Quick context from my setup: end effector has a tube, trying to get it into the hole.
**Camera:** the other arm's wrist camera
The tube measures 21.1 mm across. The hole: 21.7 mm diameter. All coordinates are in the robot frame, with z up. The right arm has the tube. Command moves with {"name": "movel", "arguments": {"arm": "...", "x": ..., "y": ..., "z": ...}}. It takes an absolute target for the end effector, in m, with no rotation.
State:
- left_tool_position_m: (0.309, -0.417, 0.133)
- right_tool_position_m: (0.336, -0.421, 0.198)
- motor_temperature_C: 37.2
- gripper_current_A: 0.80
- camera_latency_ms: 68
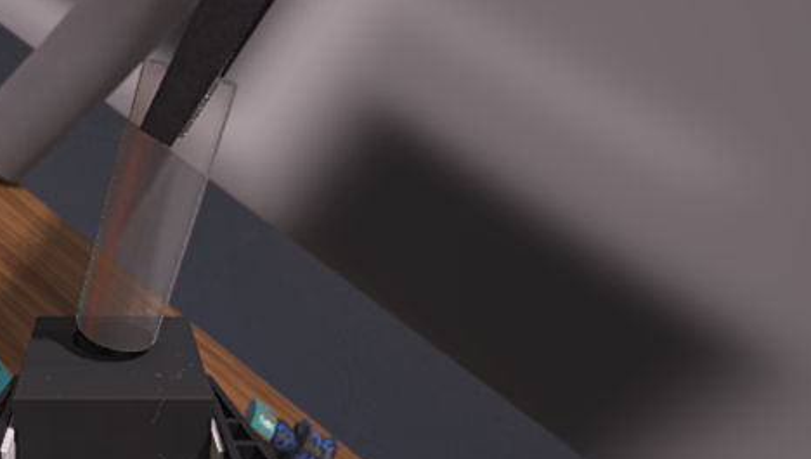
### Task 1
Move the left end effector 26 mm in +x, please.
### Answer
{"name": "movel", "arguments": {"arm": "left", "x": 0.335, "y": -0.417, "z": 0.133}}
